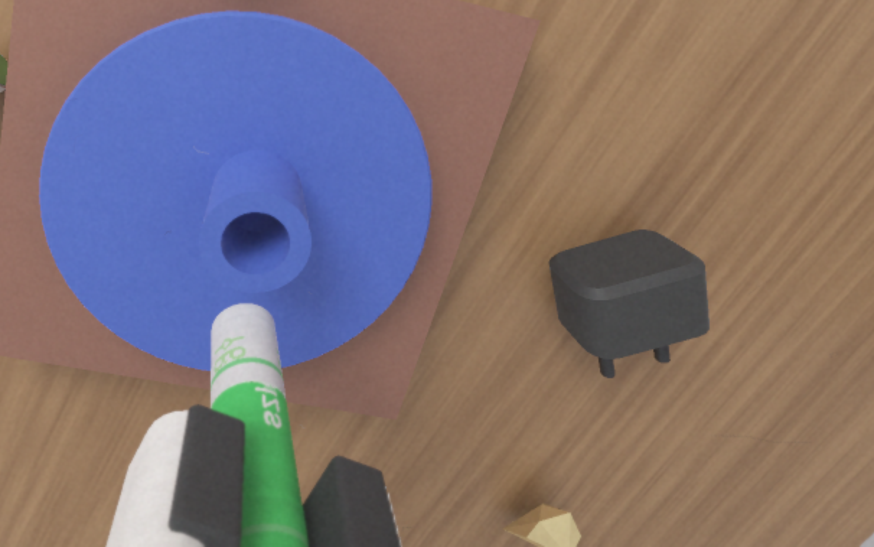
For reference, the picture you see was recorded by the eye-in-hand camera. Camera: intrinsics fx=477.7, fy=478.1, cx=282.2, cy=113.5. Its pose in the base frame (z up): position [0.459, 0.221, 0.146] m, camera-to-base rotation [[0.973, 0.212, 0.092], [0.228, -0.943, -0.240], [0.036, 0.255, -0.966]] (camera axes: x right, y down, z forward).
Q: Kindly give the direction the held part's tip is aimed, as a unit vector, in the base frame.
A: [-0.11, 0.05, -0.99]
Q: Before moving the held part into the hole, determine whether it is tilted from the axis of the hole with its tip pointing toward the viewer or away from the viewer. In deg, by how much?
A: Toward, 4°
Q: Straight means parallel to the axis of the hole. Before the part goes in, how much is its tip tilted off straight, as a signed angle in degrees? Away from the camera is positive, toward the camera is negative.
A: -4°
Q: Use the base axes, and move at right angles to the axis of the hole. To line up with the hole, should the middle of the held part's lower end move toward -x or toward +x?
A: -x
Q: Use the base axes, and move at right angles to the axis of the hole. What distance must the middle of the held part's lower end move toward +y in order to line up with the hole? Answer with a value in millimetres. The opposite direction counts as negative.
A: +20.7
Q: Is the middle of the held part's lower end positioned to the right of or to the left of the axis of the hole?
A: Left
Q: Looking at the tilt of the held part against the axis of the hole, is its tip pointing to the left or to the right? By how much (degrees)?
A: Left, 6°
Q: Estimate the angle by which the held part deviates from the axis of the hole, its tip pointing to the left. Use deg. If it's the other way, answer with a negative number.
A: +6
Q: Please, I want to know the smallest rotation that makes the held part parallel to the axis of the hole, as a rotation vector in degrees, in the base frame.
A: [-3, -6, 0]
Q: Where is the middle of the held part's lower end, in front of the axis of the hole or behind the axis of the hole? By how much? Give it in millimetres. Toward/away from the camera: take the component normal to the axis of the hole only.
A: Behind, 20.7 mm
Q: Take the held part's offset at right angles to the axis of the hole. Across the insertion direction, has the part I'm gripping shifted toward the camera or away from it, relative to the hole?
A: It has shifted away from the camera.
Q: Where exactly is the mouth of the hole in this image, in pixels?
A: (255, 243)
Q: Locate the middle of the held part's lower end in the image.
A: (243, 328)
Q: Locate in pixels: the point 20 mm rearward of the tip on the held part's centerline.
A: (248, 407)
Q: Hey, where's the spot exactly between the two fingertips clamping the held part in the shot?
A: (260, 487)
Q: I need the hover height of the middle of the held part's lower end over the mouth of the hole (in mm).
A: 1.2 mm
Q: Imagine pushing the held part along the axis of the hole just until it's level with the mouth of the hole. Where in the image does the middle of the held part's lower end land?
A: (243, 324)
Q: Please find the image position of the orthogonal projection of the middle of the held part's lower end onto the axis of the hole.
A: (255, 246)
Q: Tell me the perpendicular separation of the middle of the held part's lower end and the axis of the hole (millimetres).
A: 20.8 mm
